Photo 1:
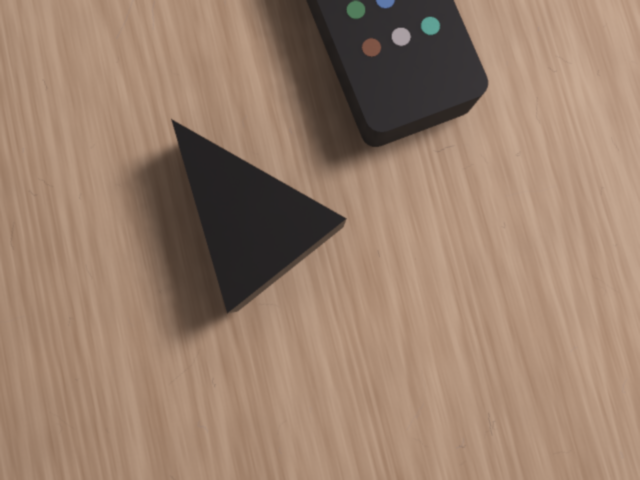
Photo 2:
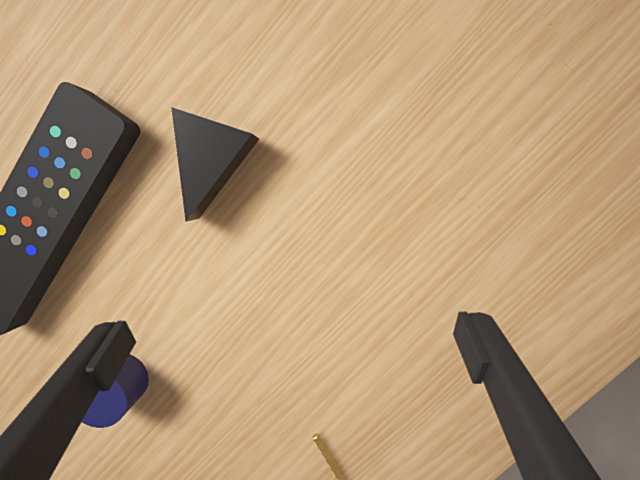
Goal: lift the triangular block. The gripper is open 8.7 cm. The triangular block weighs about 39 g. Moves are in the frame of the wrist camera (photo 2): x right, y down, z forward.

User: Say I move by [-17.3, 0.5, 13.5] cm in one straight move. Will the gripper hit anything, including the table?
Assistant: No.

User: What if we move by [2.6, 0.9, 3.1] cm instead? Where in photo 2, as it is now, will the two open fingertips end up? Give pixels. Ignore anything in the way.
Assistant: [251, 332] and [494, 326]

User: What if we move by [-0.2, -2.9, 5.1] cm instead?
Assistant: [193, 229] and [399, 222]

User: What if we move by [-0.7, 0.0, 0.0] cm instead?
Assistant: [108, 330] and [429, 322]

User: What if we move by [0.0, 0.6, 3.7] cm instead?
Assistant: [186, 320] and [415, 314]

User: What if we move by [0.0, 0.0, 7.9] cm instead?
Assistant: [218, 288] and [391, 283]

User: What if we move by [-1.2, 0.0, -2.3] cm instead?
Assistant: [11, 360] and [441, 350]

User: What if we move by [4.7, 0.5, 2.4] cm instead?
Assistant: [306, 326] and [566, 320]
